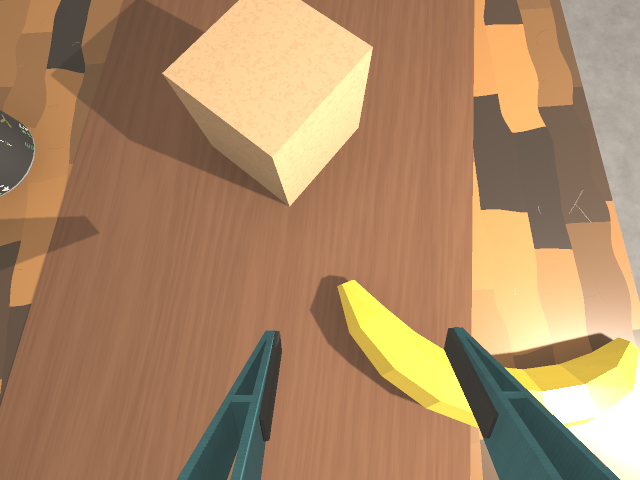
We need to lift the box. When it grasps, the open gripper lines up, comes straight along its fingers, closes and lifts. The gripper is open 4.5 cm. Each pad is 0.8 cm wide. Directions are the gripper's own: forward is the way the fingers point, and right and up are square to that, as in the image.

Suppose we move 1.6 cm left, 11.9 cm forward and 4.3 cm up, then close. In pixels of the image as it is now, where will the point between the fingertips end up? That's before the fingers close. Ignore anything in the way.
[310, 120]

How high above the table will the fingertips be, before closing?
5.3 cm

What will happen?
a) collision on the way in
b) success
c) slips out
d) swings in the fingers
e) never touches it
a

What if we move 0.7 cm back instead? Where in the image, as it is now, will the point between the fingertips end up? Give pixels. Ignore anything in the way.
[366, 359]

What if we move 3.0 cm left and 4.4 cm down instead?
[270, 435]
